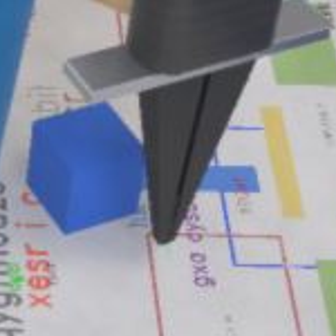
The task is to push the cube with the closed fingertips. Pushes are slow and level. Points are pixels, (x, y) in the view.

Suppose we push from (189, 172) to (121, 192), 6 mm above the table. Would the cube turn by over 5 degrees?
Yes
